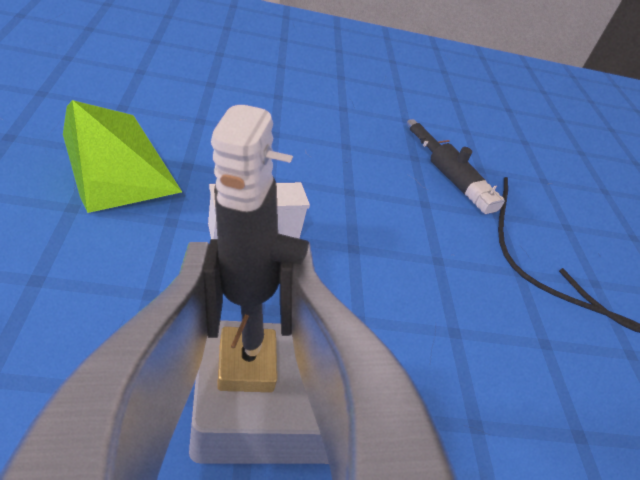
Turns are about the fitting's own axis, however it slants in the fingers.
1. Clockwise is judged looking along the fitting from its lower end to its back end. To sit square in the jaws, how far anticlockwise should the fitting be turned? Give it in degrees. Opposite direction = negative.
-19
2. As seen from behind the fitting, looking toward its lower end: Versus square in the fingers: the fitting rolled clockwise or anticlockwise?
Clockwise
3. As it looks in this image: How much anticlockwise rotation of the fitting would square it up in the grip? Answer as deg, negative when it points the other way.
19
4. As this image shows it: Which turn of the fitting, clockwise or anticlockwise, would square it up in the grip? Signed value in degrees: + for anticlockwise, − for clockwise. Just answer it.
19
